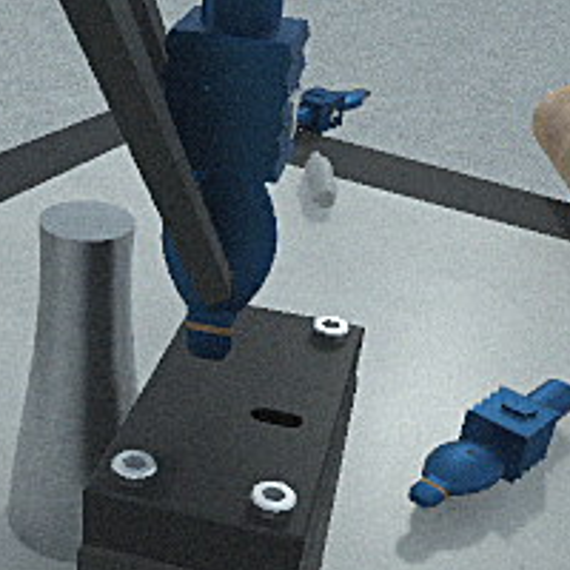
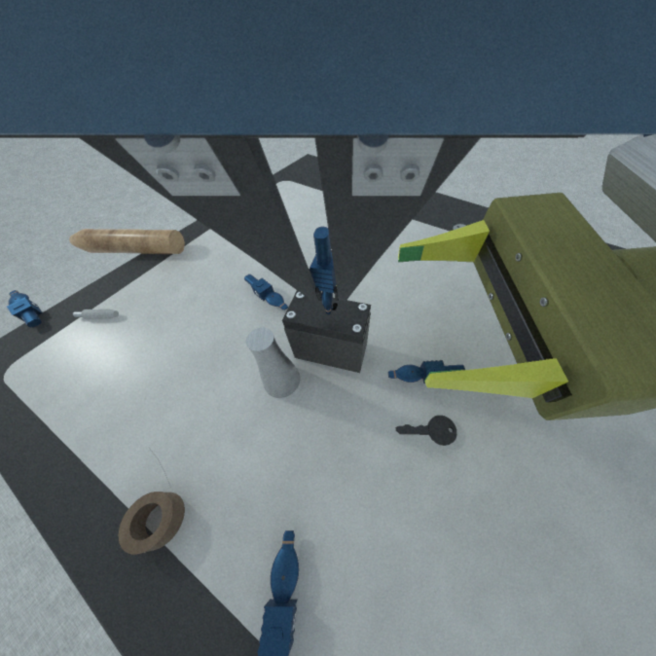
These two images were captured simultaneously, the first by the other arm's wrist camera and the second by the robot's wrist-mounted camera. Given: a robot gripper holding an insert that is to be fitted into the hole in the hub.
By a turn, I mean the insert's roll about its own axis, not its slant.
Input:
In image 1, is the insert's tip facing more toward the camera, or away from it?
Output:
Away
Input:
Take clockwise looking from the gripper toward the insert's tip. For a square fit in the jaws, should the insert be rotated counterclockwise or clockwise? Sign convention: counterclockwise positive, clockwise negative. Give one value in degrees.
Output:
13
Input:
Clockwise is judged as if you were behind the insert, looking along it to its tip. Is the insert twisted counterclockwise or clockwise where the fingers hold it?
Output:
Clockwise
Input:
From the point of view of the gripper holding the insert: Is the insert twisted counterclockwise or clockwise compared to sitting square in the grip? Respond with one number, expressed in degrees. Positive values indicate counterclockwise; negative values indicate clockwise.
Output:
-13
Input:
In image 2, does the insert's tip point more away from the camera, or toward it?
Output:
Away
